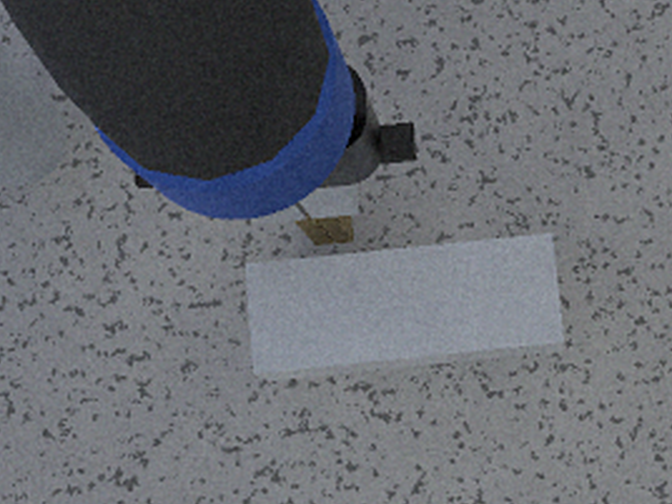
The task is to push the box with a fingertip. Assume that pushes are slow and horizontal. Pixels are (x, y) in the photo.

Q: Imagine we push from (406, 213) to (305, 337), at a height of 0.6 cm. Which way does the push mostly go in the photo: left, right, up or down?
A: down

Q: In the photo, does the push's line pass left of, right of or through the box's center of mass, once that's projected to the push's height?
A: Left of it

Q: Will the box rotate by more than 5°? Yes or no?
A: Yes
